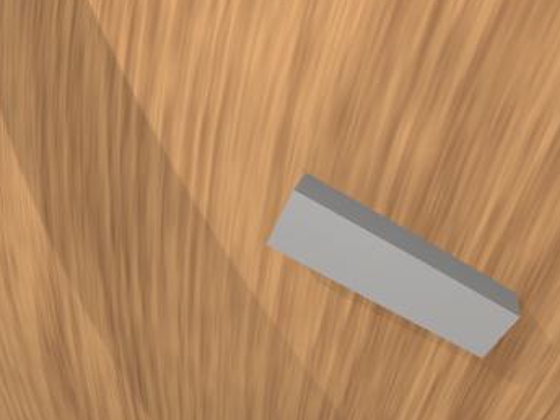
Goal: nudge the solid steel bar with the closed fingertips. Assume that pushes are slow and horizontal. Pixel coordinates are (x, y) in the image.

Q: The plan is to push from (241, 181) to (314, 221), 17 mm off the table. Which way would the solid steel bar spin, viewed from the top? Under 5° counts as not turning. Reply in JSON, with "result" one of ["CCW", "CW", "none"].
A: {"result": "none"}
